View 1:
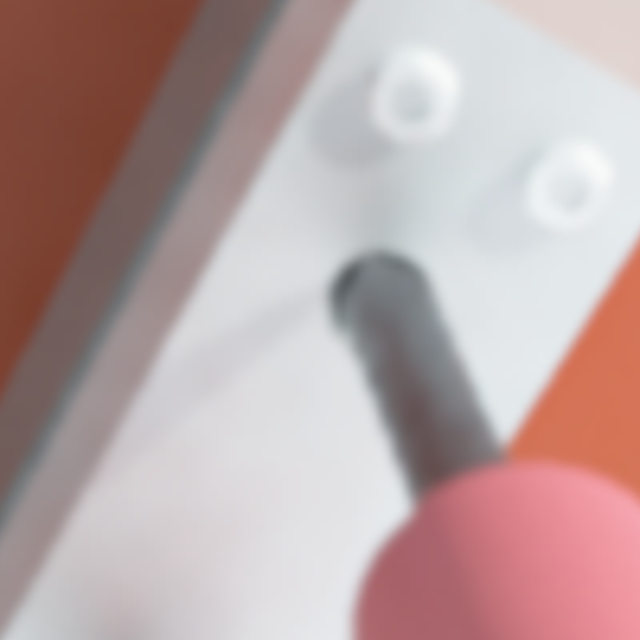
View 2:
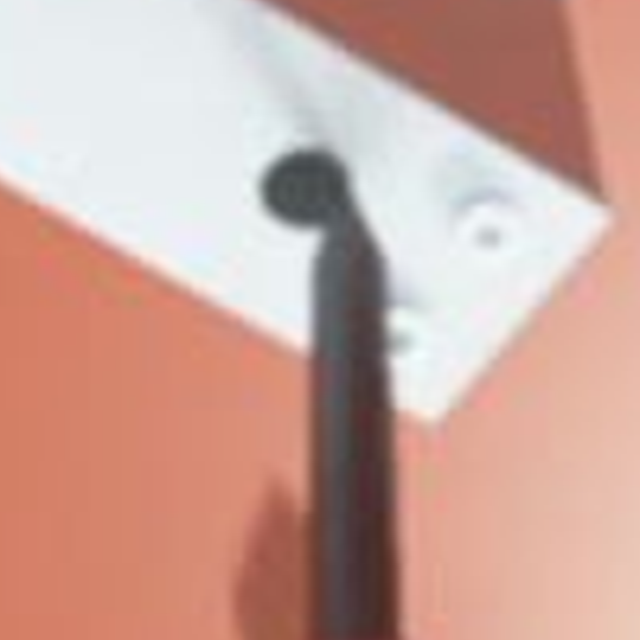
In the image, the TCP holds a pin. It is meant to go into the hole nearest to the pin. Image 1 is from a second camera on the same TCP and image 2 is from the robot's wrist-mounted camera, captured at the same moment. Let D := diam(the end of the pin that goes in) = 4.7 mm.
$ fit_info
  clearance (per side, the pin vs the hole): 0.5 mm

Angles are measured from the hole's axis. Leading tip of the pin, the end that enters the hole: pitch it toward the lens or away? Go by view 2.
Away
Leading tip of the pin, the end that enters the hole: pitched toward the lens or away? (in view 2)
Toward the lens
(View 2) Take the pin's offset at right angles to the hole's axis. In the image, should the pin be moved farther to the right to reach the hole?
No
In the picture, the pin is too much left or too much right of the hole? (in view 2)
Too much right
